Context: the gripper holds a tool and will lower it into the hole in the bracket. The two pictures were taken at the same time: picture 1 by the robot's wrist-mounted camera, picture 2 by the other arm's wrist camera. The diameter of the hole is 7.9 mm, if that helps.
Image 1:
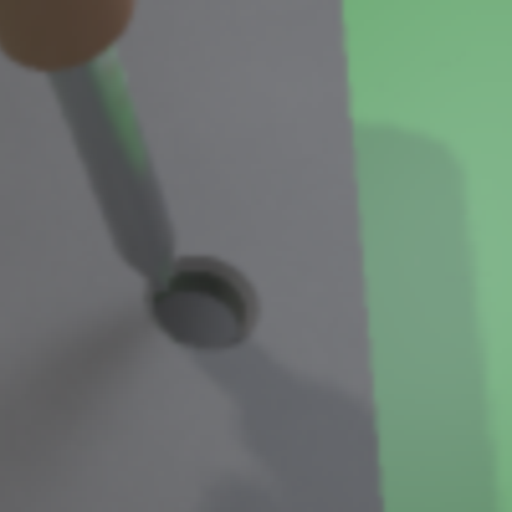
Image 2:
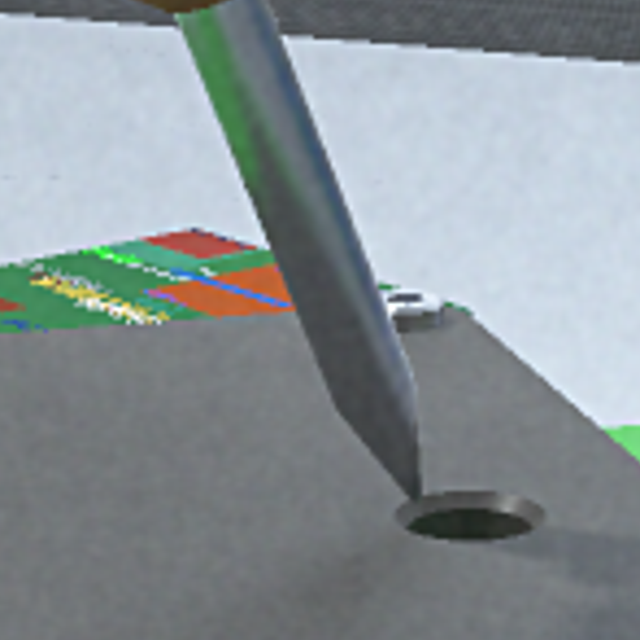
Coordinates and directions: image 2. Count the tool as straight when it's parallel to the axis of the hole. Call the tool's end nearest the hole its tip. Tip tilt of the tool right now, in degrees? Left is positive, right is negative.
-19°
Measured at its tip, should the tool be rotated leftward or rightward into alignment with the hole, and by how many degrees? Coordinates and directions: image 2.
Leftward, 19°
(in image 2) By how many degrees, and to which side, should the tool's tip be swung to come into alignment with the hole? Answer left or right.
19 degrees, left
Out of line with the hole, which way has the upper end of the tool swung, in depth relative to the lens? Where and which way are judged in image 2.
Toward the lens
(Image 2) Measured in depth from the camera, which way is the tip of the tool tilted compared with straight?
Away from the camera
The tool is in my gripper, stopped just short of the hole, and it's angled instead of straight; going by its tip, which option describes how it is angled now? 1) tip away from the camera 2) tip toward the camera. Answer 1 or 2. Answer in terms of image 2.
1
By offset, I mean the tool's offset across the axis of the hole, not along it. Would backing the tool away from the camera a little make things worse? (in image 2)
No
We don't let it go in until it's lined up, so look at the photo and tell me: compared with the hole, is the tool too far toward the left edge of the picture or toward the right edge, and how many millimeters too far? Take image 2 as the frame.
Toward the left edge, 3 mm
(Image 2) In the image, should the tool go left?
No
